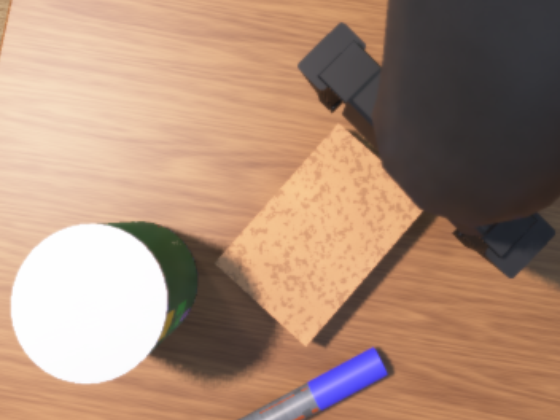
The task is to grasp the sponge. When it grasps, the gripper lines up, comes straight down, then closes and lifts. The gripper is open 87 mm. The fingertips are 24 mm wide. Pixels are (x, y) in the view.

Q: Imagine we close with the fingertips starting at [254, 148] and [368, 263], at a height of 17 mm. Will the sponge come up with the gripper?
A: No
